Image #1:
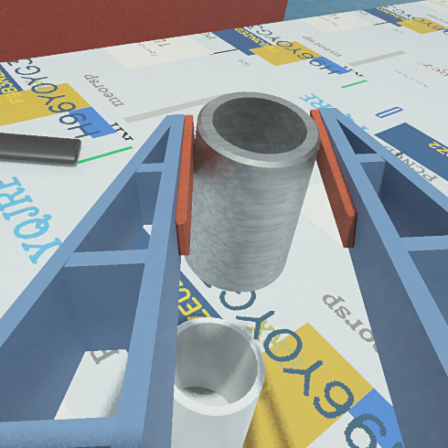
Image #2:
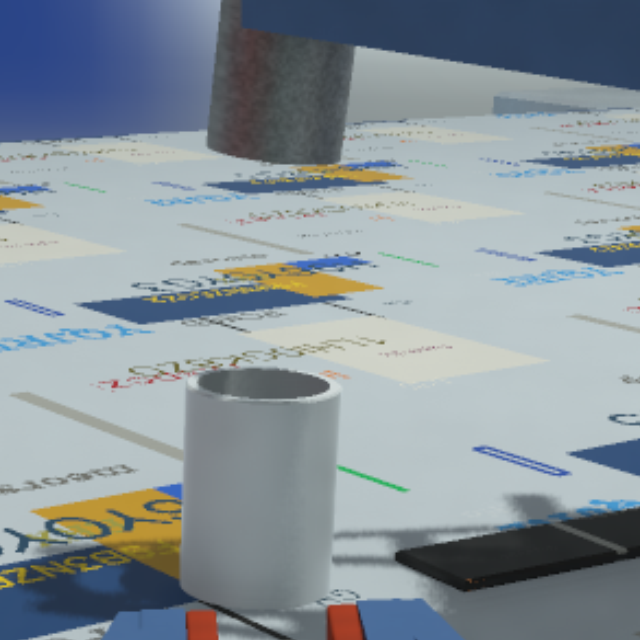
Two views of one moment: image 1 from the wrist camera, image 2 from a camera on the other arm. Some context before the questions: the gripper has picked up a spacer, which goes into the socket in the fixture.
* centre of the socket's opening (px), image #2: (263, 383)
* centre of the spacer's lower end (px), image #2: (273, 152)
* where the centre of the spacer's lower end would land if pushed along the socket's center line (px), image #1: (208, 361)

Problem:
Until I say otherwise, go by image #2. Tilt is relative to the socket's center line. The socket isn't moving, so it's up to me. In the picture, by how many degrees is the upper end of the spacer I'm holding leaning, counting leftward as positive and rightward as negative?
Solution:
-4°
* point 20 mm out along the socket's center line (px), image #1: (226, 305)
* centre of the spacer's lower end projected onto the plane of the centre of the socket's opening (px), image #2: (263, 384)

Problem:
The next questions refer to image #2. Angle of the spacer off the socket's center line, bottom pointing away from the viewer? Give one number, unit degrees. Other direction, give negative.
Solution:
2

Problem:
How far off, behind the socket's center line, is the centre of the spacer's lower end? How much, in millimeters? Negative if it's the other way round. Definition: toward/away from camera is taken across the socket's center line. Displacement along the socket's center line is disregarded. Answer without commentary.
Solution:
-1

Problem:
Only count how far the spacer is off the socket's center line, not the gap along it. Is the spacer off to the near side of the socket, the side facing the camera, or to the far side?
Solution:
near
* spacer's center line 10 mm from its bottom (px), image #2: (281, 87)
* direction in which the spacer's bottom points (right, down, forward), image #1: [-0.13, 0.81, 0.57]
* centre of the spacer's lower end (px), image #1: (234, 247)
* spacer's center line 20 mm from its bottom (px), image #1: (249, 174)
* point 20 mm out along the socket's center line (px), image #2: (268, 261)
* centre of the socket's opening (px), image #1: (212, 361)

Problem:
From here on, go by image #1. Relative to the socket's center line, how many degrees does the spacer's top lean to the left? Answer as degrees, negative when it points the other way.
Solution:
1
